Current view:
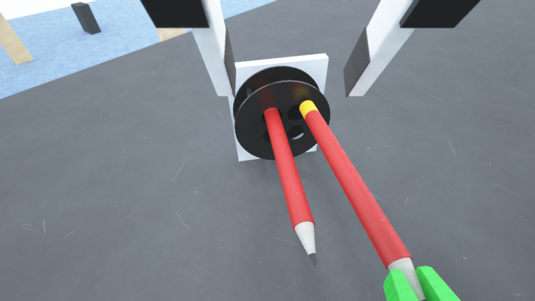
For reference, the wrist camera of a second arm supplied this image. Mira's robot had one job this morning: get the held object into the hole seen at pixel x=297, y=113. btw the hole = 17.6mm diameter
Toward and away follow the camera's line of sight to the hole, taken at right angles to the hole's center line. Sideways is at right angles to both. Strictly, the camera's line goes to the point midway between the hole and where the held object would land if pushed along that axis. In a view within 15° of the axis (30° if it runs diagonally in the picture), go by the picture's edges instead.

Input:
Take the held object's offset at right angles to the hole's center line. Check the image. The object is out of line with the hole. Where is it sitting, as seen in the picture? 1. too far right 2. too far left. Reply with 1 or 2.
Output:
1
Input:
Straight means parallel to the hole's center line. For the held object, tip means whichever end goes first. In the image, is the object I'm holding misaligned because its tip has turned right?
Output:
No
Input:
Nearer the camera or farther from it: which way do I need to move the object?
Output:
Farther from it.
